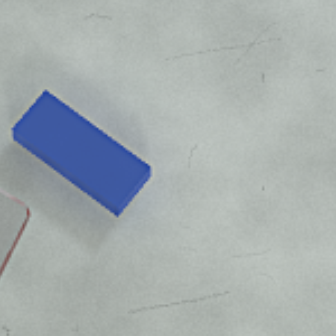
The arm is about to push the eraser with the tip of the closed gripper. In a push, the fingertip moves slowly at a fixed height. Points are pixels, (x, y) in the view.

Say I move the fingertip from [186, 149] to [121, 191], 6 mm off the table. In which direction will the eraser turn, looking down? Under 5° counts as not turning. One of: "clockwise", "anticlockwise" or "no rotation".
clockwise
